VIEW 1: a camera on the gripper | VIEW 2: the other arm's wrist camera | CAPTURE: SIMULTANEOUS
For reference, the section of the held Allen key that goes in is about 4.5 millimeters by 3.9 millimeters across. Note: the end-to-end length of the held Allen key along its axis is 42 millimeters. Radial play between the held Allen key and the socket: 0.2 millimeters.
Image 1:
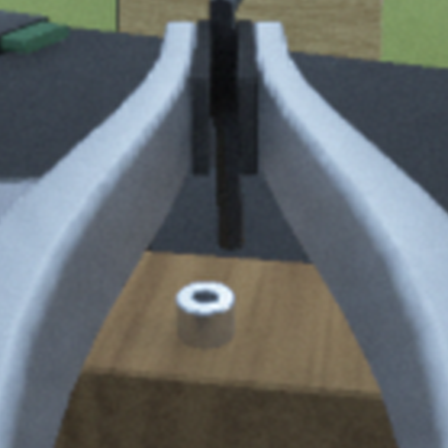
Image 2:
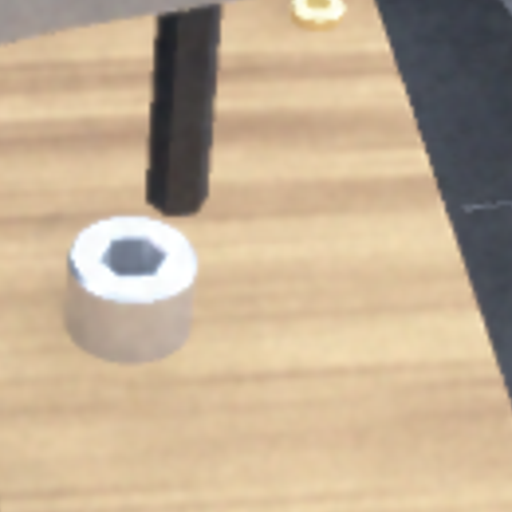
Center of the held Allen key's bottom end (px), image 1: (231, 245)
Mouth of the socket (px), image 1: (205, 296)
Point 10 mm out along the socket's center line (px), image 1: (205, 238)
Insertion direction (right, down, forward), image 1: [0.00, 0.98, 0.18]
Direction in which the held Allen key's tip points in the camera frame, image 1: [0.04, 0.98, 0.18]
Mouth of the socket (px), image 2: (132, 255)
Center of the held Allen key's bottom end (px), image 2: (176, 201)
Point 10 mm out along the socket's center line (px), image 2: (139, 146)
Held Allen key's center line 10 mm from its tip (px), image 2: (184, 83)
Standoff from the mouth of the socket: 0.0080 m
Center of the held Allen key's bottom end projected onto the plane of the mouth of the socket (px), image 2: (169, 288)
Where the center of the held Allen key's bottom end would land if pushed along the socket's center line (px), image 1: (231, 291)
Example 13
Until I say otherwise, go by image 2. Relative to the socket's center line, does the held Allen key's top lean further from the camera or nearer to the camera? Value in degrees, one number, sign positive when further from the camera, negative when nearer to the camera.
+2
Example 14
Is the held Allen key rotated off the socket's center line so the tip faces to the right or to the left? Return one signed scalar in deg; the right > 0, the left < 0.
0
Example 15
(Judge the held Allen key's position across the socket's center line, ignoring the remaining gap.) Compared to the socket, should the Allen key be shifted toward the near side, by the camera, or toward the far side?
Toward the far side, 3.4 mm.
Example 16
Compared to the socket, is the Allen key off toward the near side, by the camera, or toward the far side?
Toward the near side, 3.4 mm.
